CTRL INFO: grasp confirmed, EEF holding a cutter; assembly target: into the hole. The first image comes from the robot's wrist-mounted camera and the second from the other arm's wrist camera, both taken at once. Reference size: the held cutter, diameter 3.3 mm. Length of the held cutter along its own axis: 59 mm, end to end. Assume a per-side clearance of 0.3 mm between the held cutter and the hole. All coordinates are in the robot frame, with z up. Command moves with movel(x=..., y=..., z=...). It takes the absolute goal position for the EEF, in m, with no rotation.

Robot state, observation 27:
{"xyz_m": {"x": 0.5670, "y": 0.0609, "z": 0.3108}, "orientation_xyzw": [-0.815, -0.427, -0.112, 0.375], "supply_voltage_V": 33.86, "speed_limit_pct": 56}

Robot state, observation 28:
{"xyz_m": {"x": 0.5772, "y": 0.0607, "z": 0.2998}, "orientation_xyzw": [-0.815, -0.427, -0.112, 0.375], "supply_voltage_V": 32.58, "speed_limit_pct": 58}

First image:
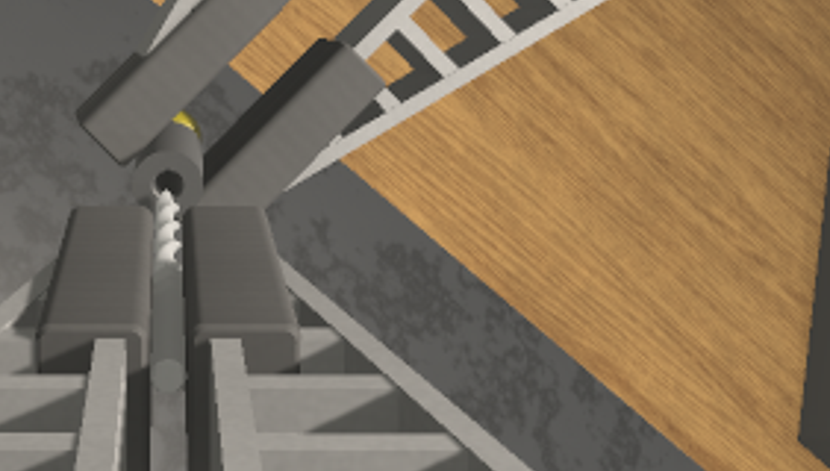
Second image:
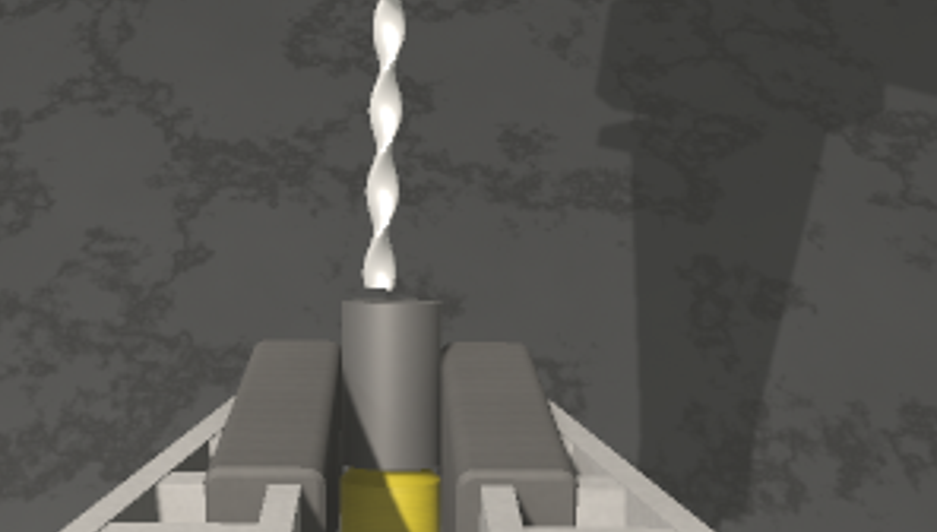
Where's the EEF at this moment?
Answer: {"x": 0.5772, "y": 0.0607, "z": 0.2998}
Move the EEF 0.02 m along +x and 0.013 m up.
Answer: movel(x=0.5972, y=0.0607, z=0.3128)
